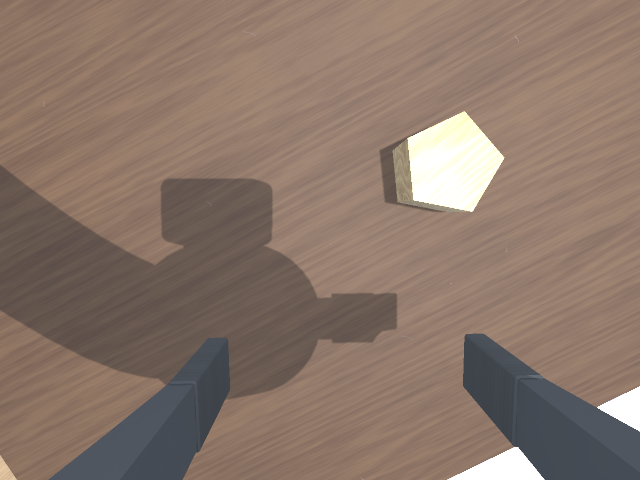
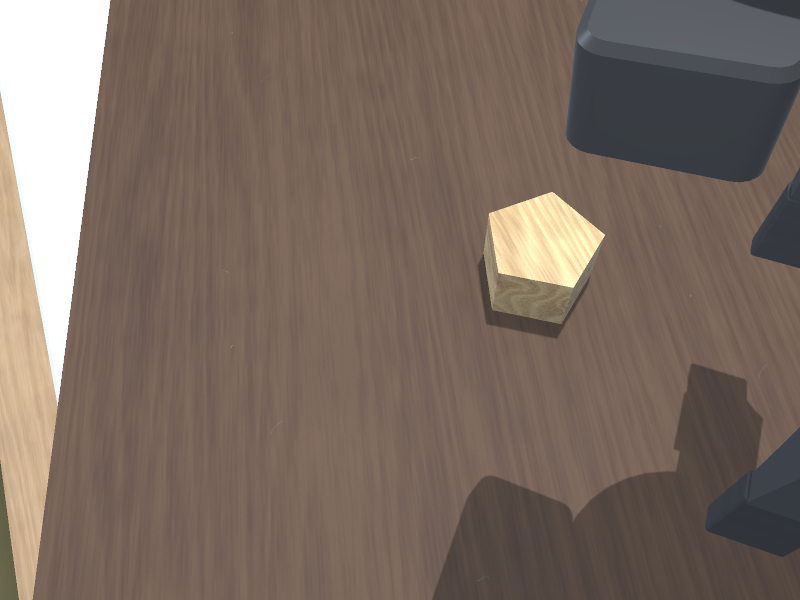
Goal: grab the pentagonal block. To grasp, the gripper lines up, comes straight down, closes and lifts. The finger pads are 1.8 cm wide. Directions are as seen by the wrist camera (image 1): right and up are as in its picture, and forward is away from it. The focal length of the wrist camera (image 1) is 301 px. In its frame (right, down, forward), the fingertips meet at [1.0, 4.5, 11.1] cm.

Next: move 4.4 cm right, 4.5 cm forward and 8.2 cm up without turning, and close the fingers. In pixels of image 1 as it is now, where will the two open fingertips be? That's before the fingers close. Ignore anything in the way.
[340, 170] and [506, 168]

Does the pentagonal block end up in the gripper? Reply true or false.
true

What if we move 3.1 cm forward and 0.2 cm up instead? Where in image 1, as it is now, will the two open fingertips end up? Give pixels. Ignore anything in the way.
[249, 333] and [431, 330]

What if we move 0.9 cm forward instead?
[236, 354] and [451, 351]

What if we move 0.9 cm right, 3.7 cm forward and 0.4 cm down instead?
[270, 340] and [445, 337]
